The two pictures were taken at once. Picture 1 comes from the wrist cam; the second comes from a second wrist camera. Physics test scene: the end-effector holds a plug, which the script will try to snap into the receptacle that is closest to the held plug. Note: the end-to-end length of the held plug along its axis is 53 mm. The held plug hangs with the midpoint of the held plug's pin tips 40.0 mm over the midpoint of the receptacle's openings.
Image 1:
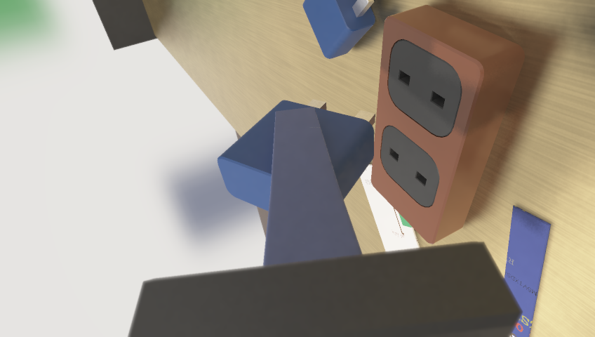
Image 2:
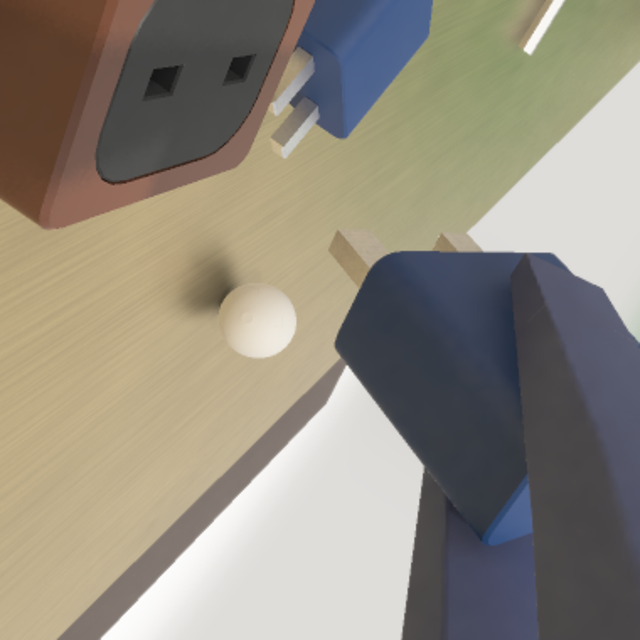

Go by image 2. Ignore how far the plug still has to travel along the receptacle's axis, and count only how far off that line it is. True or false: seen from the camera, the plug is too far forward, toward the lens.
False
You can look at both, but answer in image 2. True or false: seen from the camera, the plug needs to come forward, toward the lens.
True
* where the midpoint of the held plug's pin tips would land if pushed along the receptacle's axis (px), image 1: x=420, y=80
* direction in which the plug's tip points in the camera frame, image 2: [-0.59, -0.70, 0.40]
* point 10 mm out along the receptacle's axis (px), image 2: x=255, y=112
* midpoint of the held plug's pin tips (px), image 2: x=400, y=239
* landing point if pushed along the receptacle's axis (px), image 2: x=197, y=97
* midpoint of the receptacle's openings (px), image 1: x=420, y=88
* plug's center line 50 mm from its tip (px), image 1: x=273, y=187
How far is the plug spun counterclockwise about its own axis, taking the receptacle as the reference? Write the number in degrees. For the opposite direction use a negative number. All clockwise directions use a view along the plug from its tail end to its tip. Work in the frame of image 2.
3
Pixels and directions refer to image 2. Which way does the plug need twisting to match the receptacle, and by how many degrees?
Clockwise, 3°
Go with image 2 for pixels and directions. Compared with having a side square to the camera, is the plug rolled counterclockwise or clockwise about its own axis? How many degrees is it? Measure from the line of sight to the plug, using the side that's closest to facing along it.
counterclockwise, 34°
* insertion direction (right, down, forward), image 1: [0.88, -0.37, 0.29]
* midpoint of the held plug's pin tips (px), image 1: x=343, y=109
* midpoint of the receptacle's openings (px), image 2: x=203, y=75
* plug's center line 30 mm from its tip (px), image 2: x=507, y=363
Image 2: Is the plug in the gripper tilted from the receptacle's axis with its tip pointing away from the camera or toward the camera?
away
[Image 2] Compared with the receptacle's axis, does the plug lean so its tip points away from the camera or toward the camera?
away
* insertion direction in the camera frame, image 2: [-0.82, -0.57, -0.03]
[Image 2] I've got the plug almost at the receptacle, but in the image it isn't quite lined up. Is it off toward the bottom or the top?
bottom
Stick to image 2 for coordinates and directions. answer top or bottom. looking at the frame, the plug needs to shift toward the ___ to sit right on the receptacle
top
